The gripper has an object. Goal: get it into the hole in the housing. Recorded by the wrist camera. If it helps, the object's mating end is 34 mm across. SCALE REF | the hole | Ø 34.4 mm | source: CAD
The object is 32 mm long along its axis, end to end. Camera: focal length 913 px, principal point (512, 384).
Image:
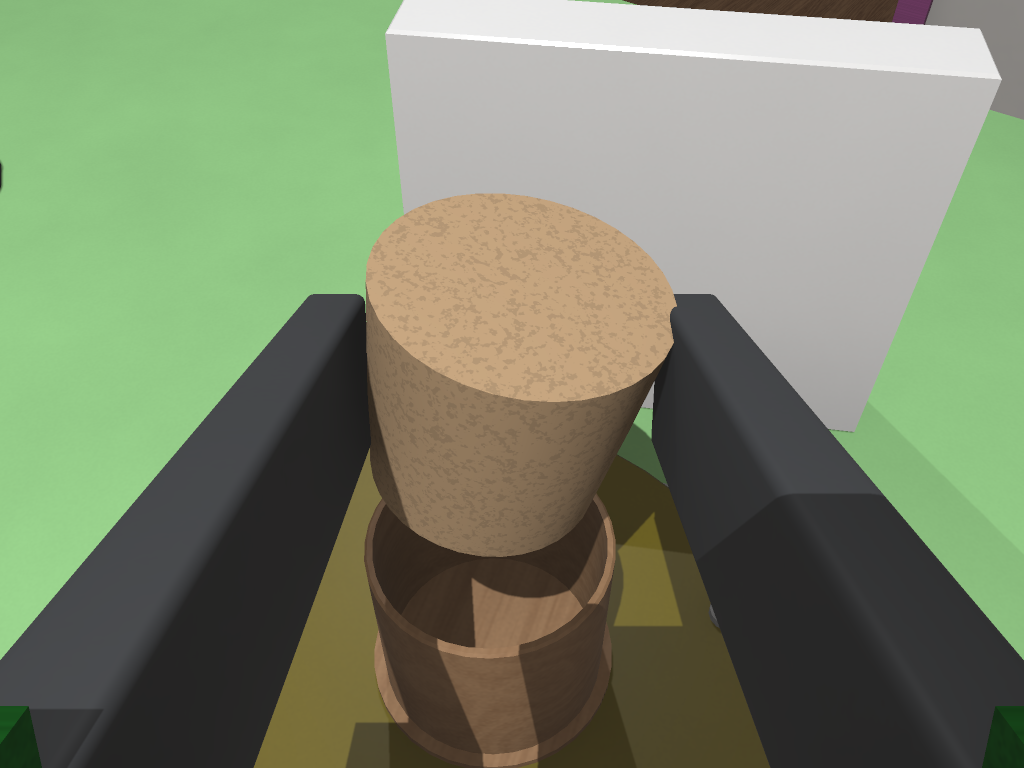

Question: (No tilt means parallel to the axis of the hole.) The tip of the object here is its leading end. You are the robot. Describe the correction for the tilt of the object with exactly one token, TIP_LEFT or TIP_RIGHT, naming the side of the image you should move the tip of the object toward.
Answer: TIP_RIGHT
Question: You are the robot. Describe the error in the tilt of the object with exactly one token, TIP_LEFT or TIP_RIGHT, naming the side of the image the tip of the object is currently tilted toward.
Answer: TIP_LEFT
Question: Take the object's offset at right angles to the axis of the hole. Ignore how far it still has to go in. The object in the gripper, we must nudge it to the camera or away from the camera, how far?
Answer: To the camera, 4.2 mm.
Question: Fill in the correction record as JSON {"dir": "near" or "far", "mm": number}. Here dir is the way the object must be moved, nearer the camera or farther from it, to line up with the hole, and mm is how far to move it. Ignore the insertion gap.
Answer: {"dir": "near", "mm": 4.2}
